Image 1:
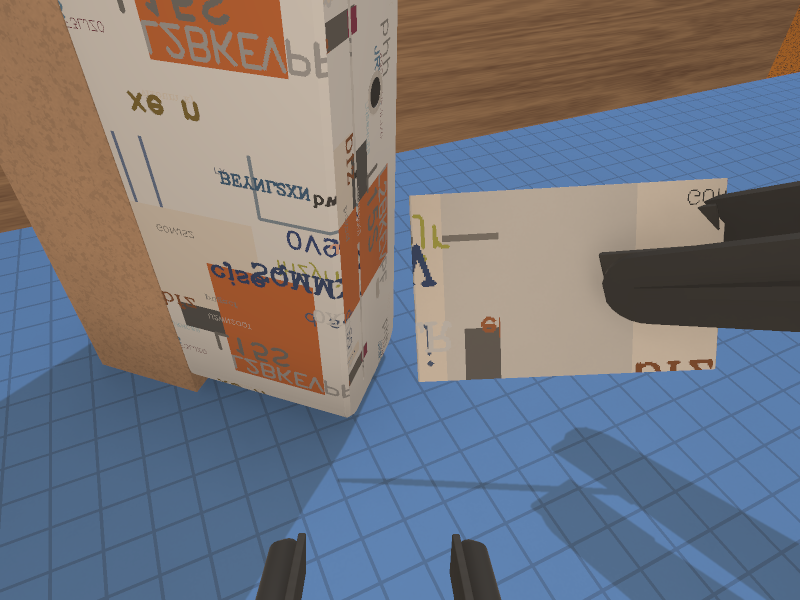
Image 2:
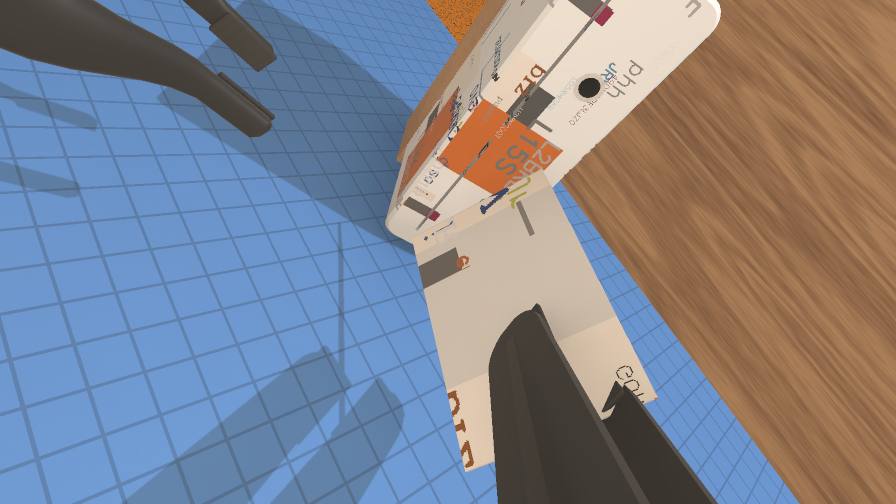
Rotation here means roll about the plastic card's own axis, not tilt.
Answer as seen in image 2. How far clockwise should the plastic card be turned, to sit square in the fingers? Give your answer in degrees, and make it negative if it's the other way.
-29

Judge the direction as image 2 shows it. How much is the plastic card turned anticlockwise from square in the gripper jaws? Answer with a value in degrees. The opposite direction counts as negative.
-29

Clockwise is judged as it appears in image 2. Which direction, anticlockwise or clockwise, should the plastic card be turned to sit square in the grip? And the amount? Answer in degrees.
29 deg anticlockwise
